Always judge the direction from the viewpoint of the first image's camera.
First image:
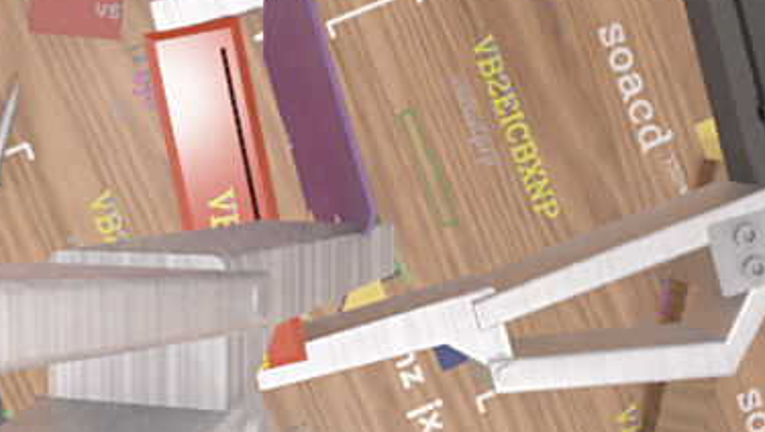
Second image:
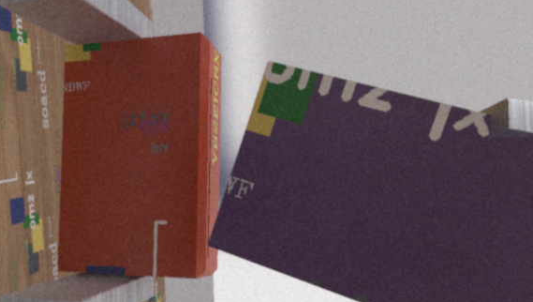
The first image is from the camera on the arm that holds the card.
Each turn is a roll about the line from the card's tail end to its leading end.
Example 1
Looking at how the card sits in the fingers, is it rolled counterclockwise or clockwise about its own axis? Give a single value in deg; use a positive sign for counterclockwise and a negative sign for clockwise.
15
